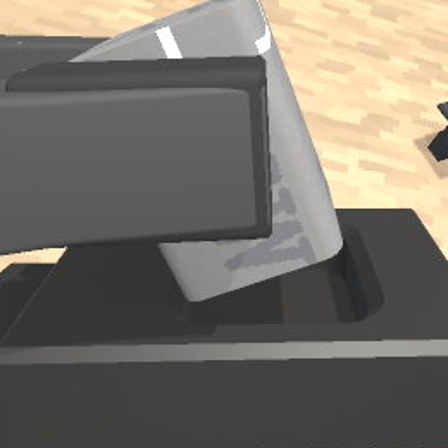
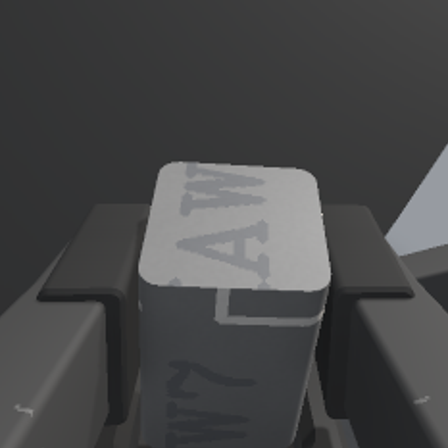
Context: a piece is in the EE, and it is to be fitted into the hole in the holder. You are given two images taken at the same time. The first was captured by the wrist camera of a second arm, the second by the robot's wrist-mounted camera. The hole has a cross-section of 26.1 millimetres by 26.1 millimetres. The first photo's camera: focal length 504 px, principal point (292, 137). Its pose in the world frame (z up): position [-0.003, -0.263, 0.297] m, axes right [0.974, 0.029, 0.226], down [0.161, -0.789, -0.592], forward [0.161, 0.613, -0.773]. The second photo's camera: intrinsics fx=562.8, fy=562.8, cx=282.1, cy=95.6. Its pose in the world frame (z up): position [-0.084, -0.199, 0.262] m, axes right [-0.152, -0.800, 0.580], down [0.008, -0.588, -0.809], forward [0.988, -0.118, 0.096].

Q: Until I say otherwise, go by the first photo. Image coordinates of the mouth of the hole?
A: (275, 261)
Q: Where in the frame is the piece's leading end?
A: (263, 234)
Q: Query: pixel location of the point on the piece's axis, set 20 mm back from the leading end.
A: (211, 116)
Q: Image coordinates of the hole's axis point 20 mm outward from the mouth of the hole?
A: (277, 138)
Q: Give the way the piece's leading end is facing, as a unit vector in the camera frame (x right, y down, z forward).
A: [0.34, 0.88, 0.34]
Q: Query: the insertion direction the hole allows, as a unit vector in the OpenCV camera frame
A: [-0.03, 0.95, 0.30]
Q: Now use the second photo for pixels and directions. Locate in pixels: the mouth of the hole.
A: (217, 396)
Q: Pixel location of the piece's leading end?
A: (222, 375)
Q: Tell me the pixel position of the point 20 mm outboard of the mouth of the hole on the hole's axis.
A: (218, 283)
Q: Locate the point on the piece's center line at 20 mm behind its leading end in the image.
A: (230, 290)
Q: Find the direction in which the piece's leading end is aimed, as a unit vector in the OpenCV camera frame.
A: [-0.11, 0.86, 0.50]
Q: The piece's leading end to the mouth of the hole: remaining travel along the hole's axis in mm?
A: 5 mm
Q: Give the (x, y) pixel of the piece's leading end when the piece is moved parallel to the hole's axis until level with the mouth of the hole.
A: (221, 403)
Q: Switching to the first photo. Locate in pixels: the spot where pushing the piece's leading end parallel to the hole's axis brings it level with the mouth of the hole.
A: (263, 263)
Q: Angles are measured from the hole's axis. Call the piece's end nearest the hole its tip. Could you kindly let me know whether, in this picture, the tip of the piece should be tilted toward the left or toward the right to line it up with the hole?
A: The tip should be tilted toward the left.
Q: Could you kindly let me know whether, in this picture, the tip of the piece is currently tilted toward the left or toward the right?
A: The tip is tilted toward the right.
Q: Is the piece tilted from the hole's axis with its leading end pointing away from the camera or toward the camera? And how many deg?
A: 3 degrees away
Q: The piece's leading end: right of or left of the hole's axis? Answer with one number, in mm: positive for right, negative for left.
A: -2
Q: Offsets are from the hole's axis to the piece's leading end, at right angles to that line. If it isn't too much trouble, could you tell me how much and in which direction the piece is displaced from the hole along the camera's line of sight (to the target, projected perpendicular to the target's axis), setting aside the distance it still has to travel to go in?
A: 1 mm toward the camera
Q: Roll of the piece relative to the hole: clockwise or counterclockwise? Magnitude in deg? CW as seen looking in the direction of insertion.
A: 1 degree clockwise
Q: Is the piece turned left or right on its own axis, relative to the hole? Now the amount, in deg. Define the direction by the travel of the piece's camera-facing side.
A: 1 degree left
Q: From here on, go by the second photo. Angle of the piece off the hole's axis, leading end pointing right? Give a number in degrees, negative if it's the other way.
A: -3
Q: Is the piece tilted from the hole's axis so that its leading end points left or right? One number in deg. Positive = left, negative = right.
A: 3
